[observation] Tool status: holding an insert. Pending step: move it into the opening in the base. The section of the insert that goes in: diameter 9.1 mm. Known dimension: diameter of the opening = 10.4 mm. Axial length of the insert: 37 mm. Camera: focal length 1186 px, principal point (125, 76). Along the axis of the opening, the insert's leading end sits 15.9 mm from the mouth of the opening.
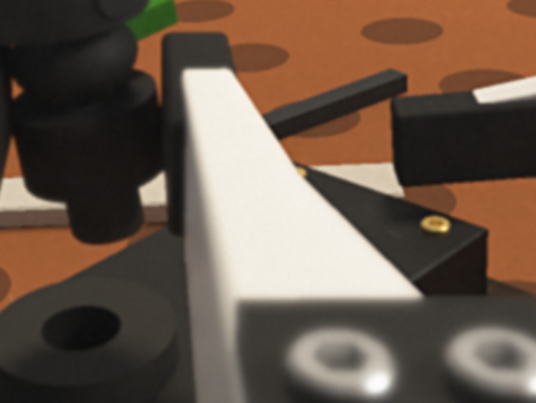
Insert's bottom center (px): (108, 227)
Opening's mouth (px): (81, 327)
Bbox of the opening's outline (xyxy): [41, 305, 121, 351]
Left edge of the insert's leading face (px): (73, 234)
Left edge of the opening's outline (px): (41, 332)
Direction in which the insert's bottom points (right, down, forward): [0.17, 0.92, 0.35]
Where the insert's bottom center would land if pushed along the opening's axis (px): (120, 339)
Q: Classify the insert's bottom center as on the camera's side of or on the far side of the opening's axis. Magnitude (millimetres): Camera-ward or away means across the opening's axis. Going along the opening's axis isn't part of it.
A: Camera's side, 3.7 mm
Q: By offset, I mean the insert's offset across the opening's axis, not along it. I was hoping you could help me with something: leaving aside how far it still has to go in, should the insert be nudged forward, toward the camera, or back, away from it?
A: back
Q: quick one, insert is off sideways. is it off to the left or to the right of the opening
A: to the right
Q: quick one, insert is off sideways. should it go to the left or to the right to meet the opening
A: to the left
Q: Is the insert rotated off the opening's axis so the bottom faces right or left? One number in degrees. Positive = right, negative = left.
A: 5
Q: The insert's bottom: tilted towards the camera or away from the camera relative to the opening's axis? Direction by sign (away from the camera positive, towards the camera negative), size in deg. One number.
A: -1
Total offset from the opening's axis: 6.0 mm
